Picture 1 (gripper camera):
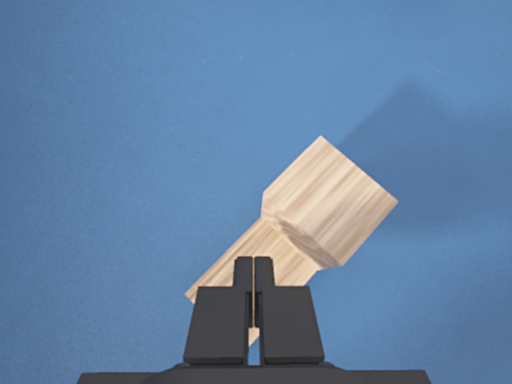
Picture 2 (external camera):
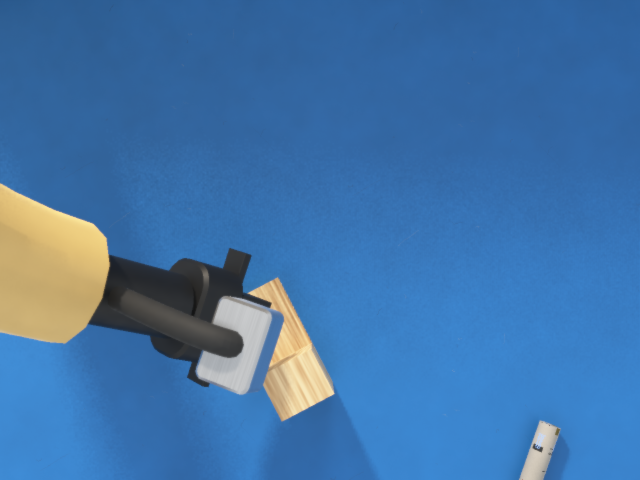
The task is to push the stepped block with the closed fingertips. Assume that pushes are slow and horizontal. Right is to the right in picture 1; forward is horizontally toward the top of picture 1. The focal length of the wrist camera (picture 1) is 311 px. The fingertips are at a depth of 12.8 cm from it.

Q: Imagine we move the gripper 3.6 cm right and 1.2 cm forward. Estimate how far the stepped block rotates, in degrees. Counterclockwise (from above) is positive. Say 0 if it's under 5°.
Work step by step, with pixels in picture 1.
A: The push goes from (253, 274) to (338, 243).
In picture 1, it goes mostly right.
The center of mass is at (301, 228). Projected to the push's height, it's at (308, 220).
The push's line passes below the center of mass.
Pushing right, below the center of mass, turns it counterclockwise.
Answer: 26

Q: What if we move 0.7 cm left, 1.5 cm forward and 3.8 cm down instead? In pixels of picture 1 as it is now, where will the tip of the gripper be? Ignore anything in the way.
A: (241, 246)

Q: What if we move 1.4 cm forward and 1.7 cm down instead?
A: (253, 244)

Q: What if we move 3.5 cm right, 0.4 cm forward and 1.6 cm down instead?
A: (328, 266)
